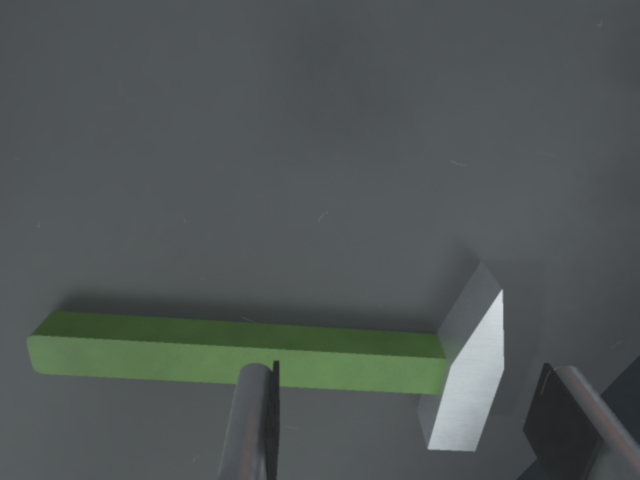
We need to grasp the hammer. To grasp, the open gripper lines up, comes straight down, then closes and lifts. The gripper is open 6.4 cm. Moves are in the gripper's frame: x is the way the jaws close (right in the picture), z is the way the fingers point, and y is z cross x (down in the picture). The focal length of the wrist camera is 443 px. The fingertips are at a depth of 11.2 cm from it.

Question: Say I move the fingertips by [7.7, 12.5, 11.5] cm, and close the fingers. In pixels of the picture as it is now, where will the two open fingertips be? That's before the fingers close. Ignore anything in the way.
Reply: [418, 408] and [521, 409]

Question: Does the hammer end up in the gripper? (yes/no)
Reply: yes
